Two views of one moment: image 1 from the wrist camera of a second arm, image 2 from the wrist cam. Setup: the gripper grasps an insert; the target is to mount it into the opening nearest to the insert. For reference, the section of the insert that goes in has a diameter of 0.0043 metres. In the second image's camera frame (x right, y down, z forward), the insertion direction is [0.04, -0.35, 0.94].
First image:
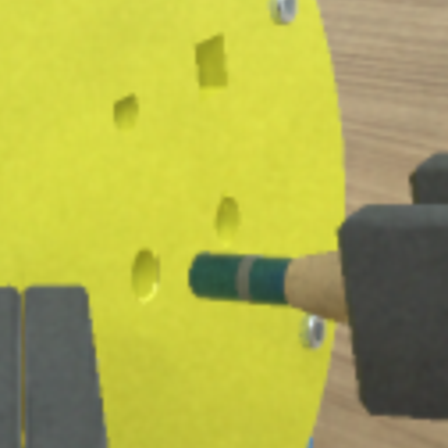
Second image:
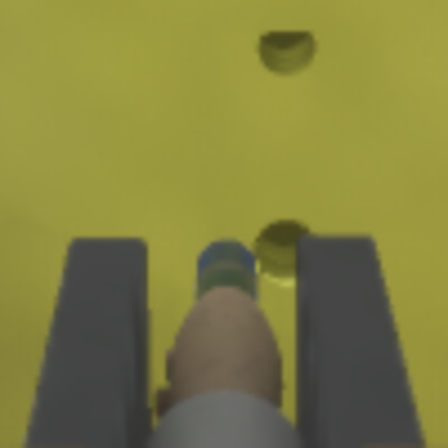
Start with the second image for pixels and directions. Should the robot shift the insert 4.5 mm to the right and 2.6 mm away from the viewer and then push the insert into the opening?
Yes. It's already straight, so go ahead.
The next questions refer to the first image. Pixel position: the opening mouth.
[145, 274]
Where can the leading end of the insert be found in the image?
[200, 275]
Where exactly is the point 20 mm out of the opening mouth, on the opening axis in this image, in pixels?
[340, 292]
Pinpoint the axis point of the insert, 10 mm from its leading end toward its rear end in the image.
[301, 282]
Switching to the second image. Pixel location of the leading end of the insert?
[226, 266]
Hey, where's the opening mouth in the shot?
[286, 252]
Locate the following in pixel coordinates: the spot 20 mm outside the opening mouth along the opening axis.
[296, 359]
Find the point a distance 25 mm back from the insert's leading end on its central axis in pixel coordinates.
[225, 411]
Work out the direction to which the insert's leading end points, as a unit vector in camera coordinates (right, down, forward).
[0.05, -0.33, 0.94]
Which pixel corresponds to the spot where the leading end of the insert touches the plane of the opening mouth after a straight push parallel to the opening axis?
[225, 223]
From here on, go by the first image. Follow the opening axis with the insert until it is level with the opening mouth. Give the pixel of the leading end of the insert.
[117, 267]
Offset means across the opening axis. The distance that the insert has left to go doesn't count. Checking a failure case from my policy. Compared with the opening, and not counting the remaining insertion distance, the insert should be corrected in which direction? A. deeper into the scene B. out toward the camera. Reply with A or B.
A
